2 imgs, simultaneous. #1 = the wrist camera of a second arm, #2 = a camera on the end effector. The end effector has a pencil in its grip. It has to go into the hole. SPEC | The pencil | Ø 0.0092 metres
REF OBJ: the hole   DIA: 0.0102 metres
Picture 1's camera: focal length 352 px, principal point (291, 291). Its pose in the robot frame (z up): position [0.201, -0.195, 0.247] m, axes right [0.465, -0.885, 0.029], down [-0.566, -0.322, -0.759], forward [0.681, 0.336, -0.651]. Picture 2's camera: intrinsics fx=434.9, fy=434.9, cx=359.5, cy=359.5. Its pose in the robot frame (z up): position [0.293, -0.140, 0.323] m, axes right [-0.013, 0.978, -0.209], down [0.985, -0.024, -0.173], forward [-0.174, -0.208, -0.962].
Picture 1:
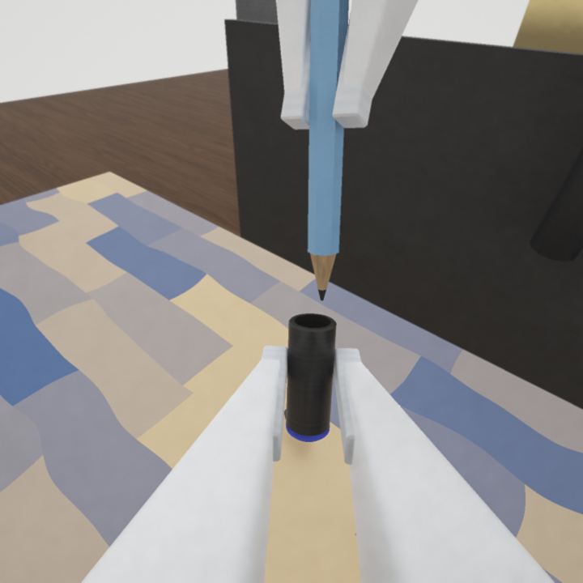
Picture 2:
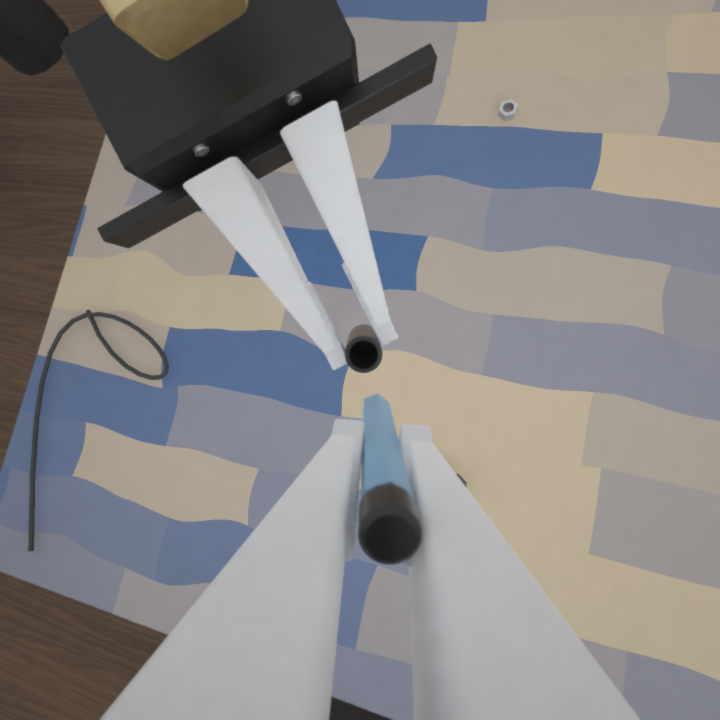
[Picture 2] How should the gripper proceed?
Swing the pencil's rear end 4° down in the image, pivoting on its leading end. Shift the pencil 0.38 cm left and 1.47 cm up in the image. Then slide it straight in.
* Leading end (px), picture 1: (321, 300)
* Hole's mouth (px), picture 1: (312, 321)
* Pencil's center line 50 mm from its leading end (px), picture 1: (326, 125)
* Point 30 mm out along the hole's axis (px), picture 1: (317, 209)
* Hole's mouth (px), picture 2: (363, 354)
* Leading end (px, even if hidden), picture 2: (374, 396)
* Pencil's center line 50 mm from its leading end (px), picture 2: (379, 442)
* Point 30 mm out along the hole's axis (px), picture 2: (363, 374)
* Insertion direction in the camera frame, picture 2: [0.01, -0.20, 0.98]
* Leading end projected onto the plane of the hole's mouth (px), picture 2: (374, 395)
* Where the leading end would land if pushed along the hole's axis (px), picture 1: (321, 304)
